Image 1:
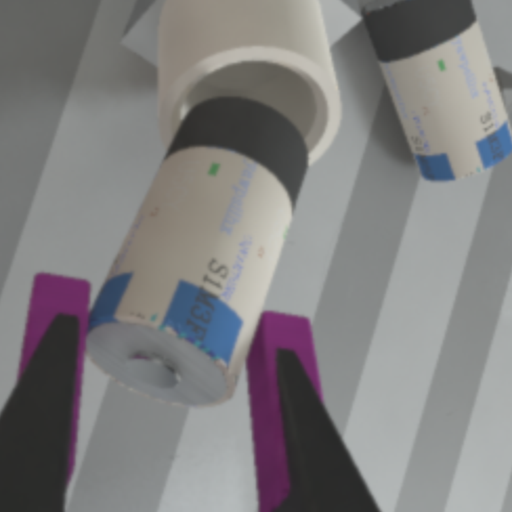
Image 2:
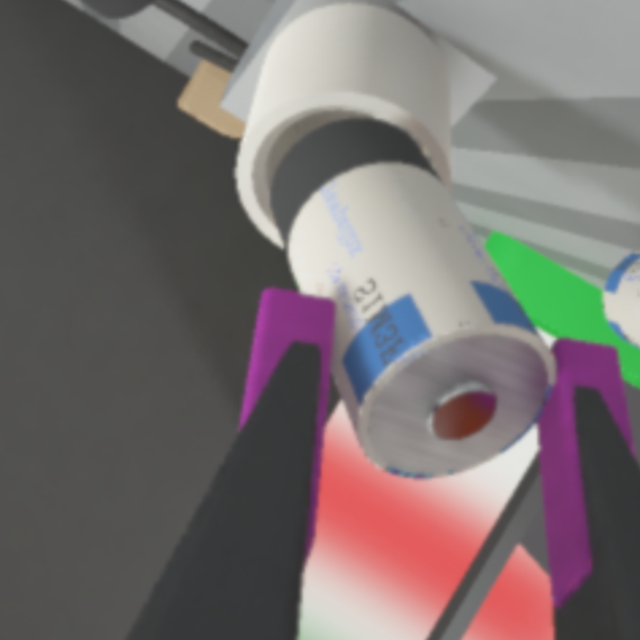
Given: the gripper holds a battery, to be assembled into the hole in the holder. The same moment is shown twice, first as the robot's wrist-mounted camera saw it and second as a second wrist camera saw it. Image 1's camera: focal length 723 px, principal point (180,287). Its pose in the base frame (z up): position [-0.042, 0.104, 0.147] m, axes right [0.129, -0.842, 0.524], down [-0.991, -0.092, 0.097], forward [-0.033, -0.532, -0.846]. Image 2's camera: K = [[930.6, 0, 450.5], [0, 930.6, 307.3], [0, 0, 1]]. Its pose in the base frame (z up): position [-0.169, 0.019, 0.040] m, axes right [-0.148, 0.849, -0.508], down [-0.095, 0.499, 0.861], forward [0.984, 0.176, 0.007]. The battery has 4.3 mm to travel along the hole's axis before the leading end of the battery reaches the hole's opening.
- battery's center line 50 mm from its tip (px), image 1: (155,366)
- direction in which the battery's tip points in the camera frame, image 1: [0.32, -0.79, 0.53]
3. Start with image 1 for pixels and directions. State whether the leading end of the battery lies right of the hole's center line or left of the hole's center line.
left
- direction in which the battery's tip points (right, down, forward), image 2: [-0.35, -0.62, 0.70]
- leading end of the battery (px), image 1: (243,148)
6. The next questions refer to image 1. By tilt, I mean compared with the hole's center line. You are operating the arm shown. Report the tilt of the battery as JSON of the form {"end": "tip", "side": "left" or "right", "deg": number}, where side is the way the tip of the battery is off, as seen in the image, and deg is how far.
{"end": "tip", "side": "right", "deg": 20}
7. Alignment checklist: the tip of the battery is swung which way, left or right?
right
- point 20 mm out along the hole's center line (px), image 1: (257,200)
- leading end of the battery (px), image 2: (350,189)
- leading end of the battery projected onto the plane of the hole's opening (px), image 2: (351,173)
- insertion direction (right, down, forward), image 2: [-0.01, -0.69, 0.73]
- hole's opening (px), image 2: (345,186)
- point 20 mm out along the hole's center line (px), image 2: (335,265)
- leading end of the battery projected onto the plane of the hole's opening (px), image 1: (241,133)
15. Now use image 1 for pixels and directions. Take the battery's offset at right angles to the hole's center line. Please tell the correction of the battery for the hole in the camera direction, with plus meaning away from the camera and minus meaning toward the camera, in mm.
-2 mm
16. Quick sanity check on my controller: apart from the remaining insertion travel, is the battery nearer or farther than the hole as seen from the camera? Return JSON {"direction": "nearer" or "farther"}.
{"direction": "farther"}
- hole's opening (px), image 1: (249,123)
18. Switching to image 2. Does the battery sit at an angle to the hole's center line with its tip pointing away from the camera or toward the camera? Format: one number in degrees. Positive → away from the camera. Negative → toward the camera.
5
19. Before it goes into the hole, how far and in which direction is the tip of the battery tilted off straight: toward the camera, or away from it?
5° away from the camera
